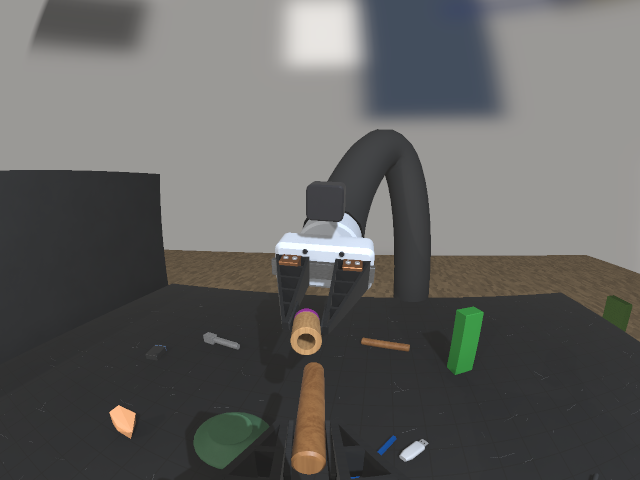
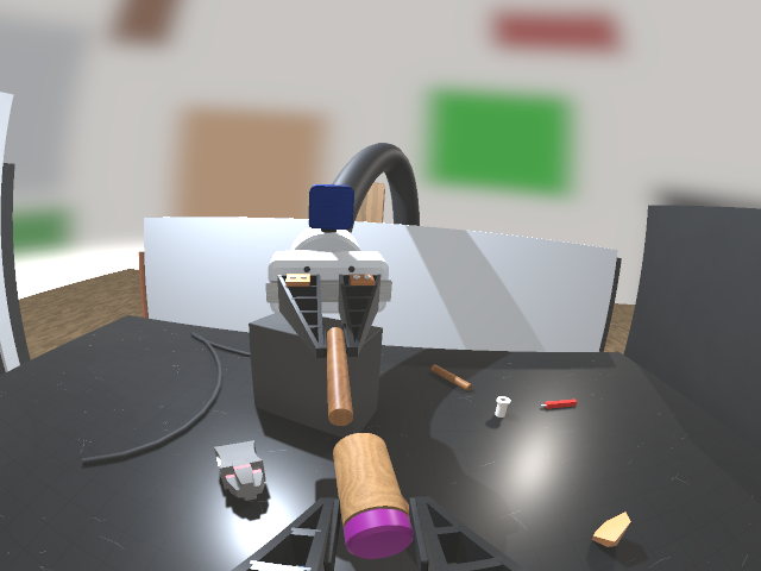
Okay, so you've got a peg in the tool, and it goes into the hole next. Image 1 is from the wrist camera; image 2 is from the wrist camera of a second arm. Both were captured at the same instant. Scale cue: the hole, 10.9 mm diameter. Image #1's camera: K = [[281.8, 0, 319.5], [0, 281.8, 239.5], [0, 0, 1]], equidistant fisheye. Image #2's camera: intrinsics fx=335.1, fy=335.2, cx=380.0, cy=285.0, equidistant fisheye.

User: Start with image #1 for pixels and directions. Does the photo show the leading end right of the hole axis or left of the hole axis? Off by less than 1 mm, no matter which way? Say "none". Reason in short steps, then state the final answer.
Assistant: Leading end at [313, 370], hole at [306, 341]
Gap along the axis ≈ 25.1 mm
Pushed straight in, it lands at [313, 350]
Its miss has a component of 6.9 px right
Scale that way ≈ 1.69 px/mm
Offset = 6.9 / 1.69 = 4.1 mm
Final answer: right

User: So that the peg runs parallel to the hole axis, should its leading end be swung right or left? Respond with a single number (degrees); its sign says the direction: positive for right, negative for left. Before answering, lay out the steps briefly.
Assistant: Leading end at [313, 370]
50 mm back along its center line: [310, 426]
If it were straight, that would be at [316, 435]
The difference has a component of 6.0 px left
At about 2.83 px/mm, that's 6.0 / 2.83 = 2.1 mm
Its tail end leans asin(2.1 / 50) = 2° that way, so its leading end points right
Final answer: -2

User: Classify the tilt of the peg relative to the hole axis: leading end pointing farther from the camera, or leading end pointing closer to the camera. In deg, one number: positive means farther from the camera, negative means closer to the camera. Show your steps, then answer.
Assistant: If it were straight, the peg would be seen about 30° from end-on
It's seen about 25° from end-on
Its tail end leans 30 - 25 = 5° closer to the camera, so its leading end points farther from the camera
Final answer: 5

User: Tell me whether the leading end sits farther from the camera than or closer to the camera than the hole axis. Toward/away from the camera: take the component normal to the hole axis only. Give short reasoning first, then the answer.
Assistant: Image #1: leading end at [313, 370], hole at [306, 341]
Image #2: leading end at [341, 419], hole at [359, 451]
Let g be the gap along the axis, d the offset away from image #1's camera, and s the offset to the right in image #1
s ≈ 4.1 mm
In image #1 it looks 15.2 mm out along the axis: 0.41 g + 0.91 d - 0.03 s = 15.2
In image #2 it looks 14.7 mm out along the axis: 0.72 g - 0.69 d + 0.12 s = 14.7
Solving: g = 25.1 mm, d = 5.6 mm
Final answer: farther

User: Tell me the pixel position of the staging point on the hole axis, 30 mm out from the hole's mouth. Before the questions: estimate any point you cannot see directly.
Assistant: [305, 365]

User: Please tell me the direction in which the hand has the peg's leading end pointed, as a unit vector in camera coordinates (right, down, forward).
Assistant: [0.00, 0.03, 1.00]

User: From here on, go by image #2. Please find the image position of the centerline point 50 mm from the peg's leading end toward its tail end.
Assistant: [336, 353]

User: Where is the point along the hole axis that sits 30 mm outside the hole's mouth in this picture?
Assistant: [349, 401]

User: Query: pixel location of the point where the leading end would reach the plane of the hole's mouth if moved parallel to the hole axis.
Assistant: [347, 462]

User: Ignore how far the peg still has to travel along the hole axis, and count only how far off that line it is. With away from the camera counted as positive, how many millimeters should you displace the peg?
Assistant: -4.9 mm
